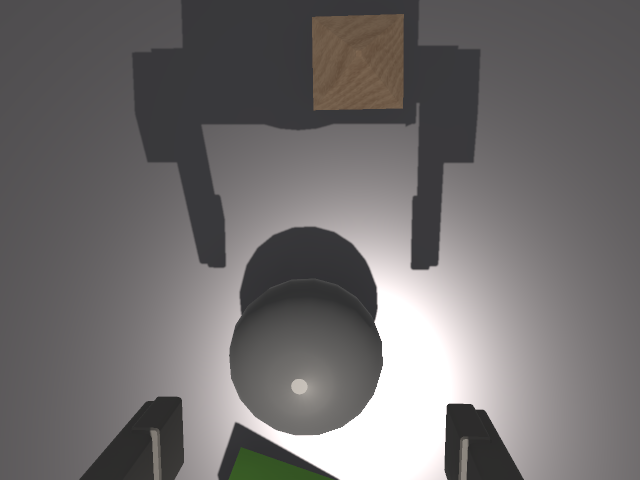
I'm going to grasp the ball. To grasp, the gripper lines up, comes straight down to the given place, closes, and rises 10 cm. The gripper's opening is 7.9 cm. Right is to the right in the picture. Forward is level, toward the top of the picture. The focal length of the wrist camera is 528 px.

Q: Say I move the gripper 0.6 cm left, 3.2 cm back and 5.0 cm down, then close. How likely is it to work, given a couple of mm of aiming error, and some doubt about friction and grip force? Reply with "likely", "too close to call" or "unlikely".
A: unlikely

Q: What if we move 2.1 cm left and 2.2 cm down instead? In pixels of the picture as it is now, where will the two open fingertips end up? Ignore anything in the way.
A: (145, 397) and (372, 402)

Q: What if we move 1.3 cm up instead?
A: (169, 453) and (453, 462)

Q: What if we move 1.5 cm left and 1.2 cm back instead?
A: (135, 464) and (392, 472)
